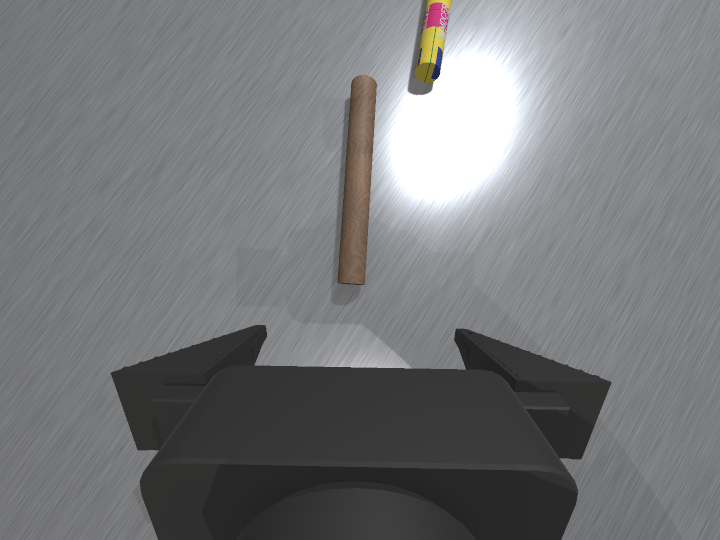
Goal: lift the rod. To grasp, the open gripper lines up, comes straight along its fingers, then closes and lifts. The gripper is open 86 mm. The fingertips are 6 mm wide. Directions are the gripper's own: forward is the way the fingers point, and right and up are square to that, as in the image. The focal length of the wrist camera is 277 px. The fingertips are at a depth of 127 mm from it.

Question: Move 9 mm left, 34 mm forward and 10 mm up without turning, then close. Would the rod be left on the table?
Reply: Yes
